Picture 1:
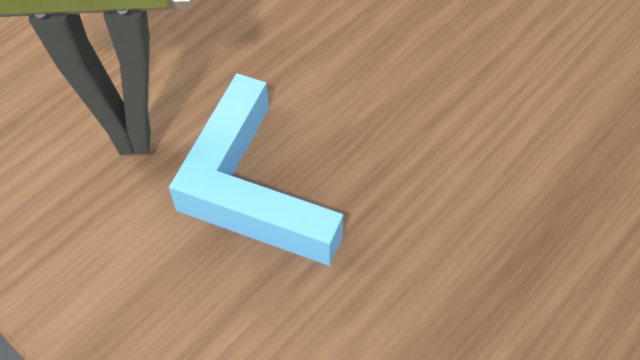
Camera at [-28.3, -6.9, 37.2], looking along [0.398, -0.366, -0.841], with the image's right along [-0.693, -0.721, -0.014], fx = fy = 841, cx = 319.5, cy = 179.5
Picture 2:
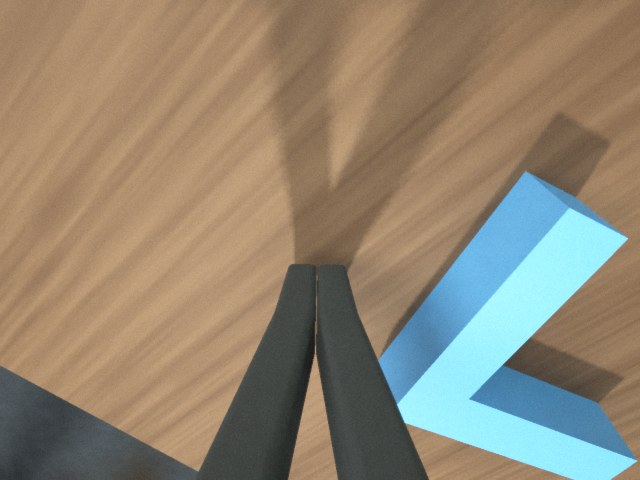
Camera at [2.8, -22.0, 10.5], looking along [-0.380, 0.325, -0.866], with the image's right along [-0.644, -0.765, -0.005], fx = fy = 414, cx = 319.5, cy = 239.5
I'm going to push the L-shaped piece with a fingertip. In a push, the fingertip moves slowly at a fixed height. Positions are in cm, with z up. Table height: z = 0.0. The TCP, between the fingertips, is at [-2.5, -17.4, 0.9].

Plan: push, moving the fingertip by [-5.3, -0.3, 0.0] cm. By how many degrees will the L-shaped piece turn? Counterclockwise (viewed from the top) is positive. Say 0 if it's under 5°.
20
